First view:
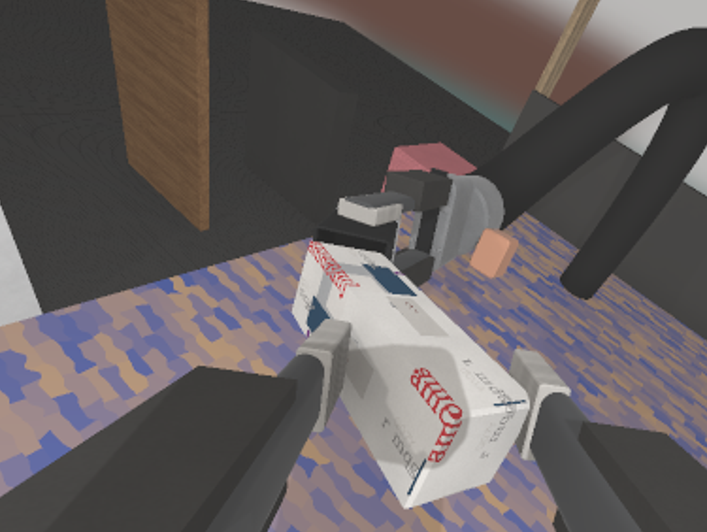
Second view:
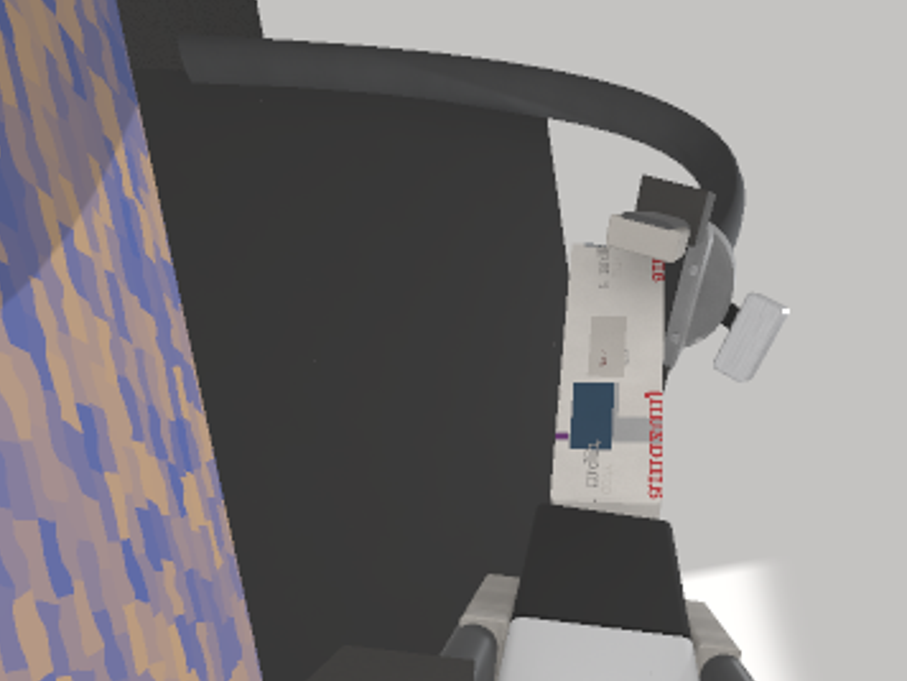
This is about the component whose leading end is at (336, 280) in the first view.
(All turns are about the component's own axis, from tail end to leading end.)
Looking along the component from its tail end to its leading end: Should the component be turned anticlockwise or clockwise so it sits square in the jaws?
Anticlockwise
